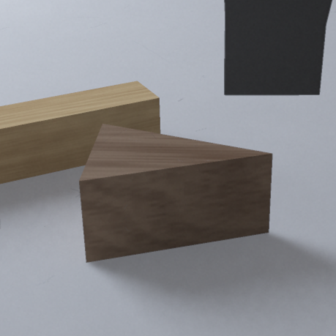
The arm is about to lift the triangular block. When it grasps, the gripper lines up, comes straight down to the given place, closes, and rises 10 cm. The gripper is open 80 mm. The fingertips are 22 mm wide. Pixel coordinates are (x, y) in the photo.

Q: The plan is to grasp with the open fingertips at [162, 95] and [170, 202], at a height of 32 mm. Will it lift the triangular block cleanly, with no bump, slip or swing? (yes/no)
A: no
